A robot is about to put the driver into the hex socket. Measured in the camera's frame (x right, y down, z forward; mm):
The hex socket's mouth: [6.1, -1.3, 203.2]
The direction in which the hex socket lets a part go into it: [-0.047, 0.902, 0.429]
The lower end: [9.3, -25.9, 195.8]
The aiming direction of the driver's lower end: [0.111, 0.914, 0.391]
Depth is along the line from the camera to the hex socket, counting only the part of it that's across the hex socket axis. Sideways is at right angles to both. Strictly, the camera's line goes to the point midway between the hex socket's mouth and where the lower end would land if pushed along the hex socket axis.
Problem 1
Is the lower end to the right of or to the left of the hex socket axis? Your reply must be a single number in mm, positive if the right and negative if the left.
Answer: +1.8
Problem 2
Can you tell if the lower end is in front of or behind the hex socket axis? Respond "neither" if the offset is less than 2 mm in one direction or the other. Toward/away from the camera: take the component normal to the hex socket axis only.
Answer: Behind
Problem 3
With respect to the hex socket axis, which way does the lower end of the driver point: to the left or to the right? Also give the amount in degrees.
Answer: Right, 9°
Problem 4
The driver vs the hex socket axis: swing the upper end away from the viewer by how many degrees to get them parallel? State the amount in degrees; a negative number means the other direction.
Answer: -2
